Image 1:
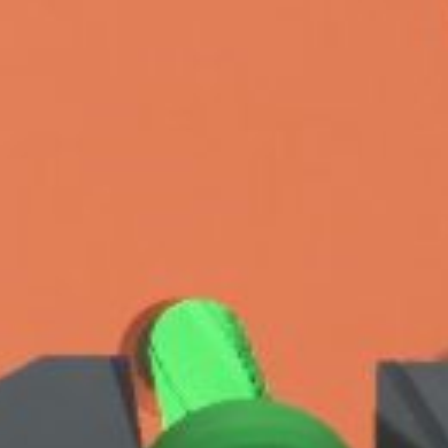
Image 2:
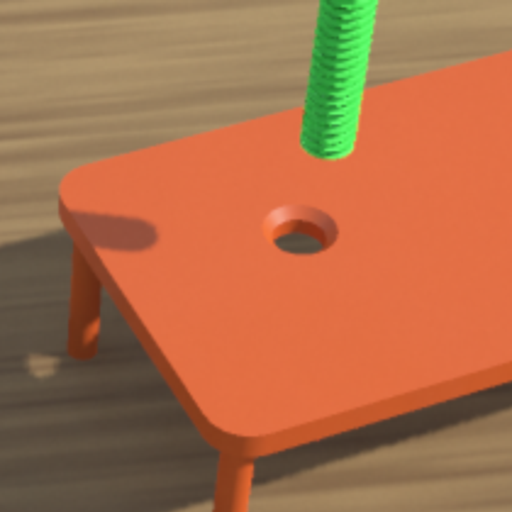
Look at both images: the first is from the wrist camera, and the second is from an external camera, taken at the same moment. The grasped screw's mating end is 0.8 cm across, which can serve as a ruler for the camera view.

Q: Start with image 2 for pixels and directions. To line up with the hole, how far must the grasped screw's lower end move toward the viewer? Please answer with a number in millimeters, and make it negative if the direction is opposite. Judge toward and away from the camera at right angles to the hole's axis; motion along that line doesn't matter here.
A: -6
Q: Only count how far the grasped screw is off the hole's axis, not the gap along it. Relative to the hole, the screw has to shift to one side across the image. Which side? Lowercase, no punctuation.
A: left
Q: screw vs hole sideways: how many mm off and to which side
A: 2 mm, right
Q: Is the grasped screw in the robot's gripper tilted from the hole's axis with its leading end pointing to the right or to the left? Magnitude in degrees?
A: 0°
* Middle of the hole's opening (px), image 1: (181, 360)
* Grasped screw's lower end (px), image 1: (198, 345)
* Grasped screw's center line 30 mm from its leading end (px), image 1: (225, 439)
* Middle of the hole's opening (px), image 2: (300, 229)
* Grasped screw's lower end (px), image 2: (326, 143)
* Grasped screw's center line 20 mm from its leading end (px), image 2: (344, 28)
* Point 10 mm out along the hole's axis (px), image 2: (308, 178)
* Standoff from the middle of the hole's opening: 21 mm
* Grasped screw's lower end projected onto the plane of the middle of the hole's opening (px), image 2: (309, 256)
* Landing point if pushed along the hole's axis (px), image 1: (183, 294)
